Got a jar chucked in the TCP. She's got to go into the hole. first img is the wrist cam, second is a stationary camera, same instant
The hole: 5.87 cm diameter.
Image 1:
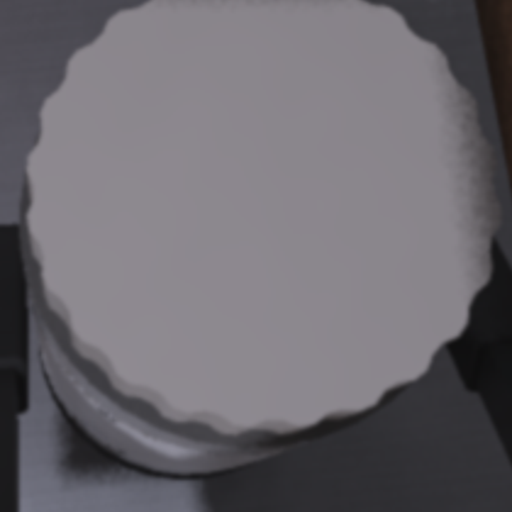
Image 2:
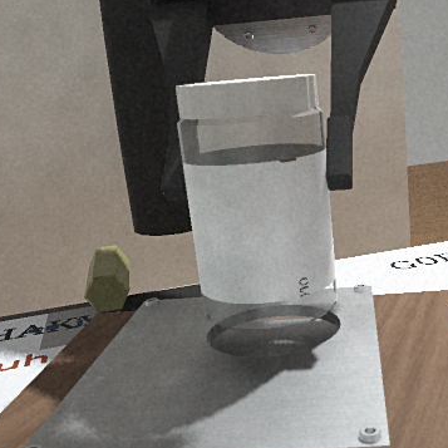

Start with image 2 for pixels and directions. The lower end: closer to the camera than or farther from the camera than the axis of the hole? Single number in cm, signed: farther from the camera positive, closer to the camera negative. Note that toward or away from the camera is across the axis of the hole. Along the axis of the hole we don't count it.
0.0
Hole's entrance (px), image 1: (182, 334)
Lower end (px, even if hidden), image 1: (186, 325)
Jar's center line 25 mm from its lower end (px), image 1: (199, 301)
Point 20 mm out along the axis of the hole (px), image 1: (191, 317)
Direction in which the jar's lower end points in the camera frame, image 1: [0.00, 0.19, 0.98]
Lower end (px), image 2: (271, 307)
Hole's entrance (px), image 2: (273, 328)
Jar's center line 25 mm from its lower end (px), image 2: (265, 252)
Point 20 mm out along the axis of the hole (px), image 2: (269, 285)
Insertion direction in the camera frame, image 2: [0.08, 0.95, 0.30]
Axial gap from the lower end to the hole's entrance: 1.0 cm
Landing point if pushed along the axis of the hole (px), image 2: (274, 328)
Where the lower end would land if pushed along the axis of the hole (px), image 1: (181, 333)
